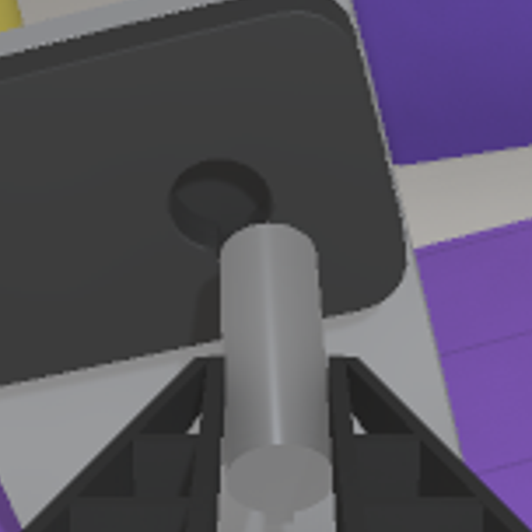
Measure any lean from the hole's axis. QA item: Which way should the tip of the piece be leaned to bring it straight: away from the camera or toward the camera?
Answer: The tip should be leaned 11.4° away from the camera.
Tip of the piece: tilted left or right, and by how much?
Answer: Left by 2.9°
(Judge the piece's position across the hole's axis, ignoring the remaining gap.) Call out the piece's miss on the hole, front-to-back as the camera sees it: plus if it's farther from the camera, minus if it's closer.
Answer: -3 mm
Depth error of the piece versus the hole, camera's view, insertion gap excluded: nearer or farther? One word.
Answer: nearer
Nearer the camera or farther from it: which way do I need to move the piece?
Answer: Farther from it.
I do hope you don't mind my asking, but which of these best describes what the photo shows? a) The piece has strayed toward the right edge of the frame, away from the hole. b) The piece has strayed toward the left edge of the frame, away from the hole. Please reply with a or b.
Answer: a
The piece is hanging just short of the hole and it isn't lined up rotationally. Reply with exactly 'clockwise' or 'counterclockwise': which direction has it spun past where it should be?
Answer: clockwise
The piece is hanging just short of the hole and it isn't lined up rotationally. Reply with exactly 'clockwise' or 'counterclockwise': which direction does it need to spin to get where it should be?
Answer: counterclockwise
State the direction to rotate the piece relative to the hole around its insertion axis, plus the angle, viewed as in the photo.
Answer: counterclockwise, 14.3°
